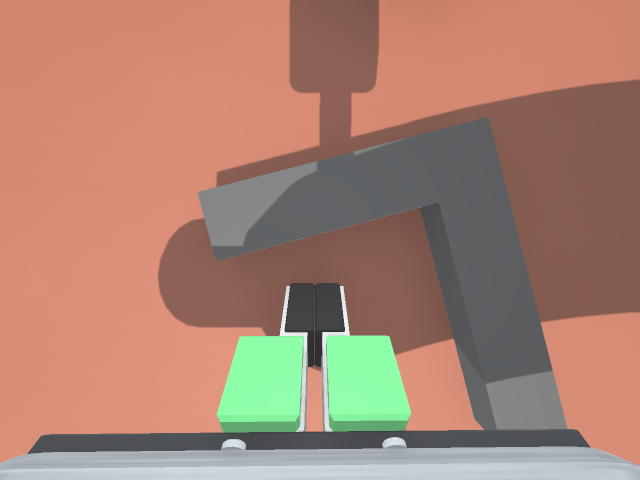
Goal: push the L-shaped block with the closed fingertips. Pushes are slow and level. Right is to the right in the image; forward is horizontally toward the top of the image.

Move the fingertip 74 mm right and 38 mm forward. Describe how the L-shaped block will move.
It slides along with almost no turn.
